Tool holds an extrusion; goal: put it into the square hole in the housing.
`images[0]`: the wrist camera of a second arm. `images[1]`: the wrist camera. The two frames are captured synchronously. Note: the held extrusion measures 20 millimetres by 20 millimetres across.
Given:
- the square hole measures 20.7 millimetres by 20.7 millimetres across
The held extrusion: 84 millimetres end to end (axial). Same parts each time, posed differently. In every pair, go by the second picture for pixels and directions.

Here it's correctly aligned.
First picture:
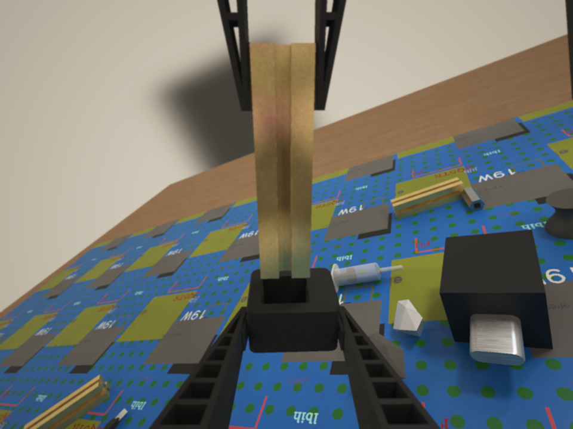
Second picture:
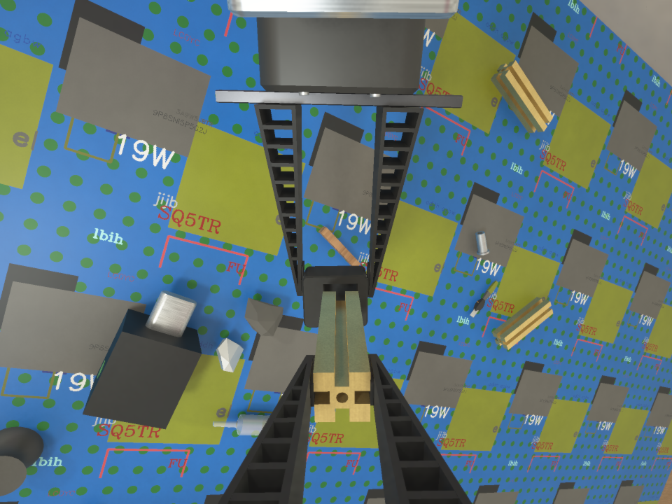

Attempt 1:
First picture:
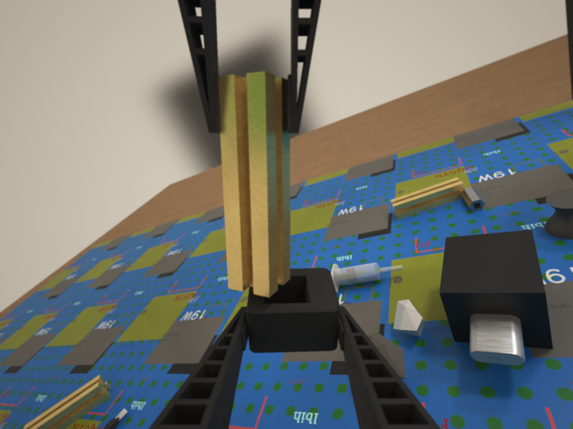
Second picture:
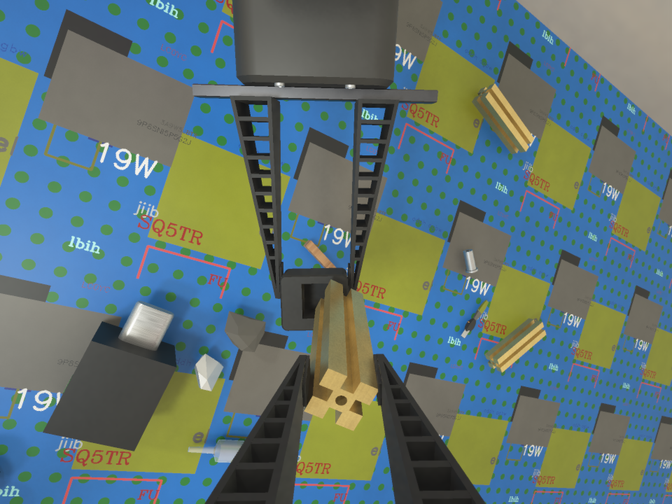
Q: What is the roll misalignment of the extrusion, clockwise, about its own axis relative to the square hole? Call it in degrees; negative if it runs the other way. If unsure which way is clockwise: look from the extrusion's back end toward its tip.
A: 27.1

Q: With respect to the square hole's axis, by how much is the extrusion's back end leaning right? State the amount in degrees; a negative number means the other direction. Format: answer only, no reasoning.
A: 0.1

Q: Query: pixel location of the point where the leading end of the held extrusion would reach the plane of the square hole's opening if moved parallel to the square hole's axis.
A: (338, 299)

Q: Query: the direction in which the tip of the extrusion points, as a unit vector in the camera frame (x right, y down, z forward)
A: [-0.01, -0.31, 0.95]
